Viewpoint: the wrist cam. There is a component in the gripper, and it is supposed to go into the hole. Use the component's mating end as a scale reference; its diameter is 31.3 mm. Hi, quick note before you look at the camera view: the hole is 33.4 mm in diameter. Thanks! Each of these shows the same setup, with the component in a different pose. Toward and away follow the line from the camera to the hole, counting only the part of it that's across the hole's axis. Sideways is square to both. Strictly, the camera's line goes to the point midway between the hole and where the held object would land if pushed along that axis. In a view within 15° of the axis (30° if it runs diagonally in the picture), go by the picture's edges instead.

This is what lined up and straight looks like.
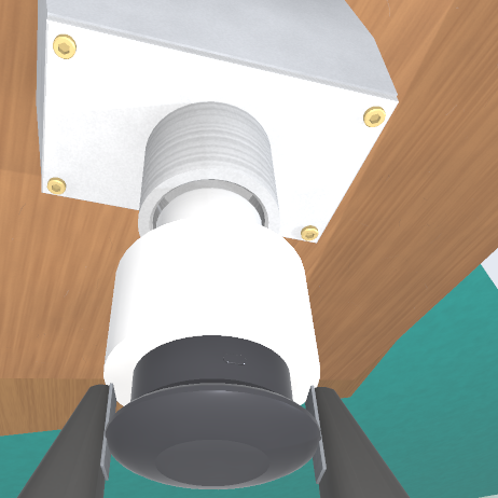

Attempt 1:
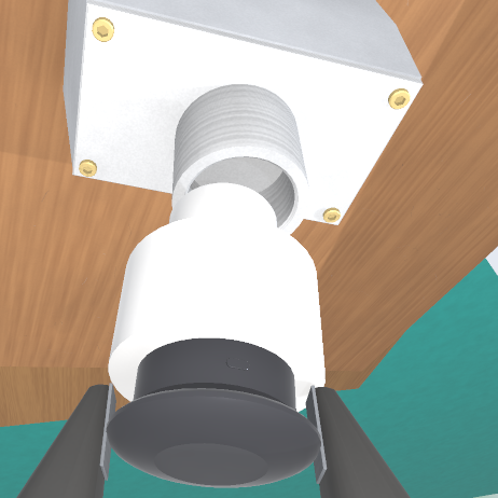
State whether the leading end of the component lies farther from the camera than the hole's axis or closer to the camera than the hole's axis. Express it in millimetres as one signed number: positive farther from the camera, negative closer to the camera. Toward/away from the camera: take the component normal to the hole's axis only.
-2.8

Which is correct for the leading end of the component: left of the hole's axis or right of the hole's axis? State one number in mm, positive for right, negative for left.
-5.5

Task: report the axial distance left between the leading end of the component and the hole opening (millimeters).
10.3 mm

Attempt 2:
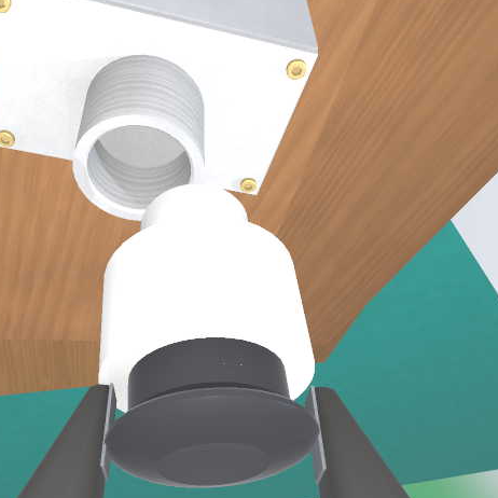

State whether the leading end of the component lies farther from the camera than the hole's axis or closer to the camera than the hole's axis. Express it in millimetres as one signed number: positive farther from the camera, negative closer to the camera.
-1.5

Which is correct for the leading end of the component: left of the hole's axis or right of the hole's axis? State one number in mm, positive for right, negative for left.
17.7

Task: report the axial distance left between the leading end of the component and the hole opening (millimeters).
22.8 mm

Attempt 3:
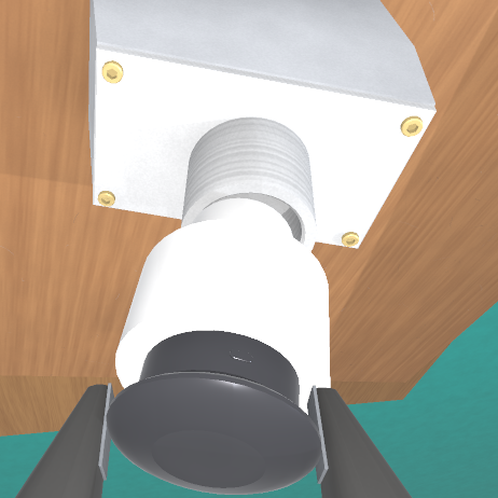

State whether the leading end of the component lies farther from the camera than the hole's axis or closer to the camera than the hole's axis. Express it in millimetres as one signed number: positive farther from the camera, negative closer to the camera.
-4.2

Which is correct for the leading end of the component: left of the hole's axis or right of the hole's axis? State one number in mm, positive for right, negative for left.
-2.1

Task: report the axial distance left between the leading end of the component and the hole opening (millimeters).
5.1 mm

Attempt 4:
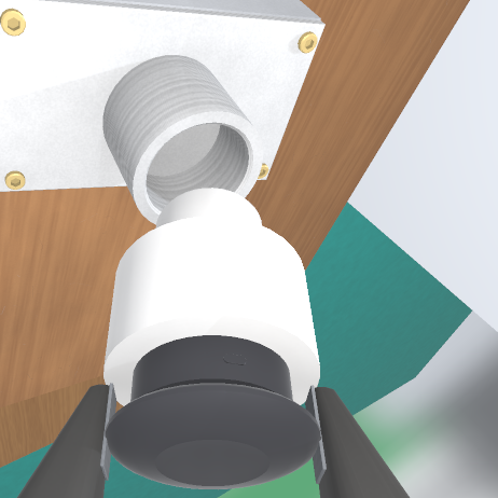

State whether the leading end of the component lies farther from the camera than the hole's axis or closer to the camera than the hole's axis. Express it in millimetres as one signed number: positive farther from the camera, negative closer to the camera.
6.0

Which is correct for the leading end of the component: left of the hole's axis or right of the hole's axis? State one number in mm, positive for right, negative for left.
-5.6

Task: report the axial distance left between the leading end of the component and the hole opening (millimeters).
14.3 mm
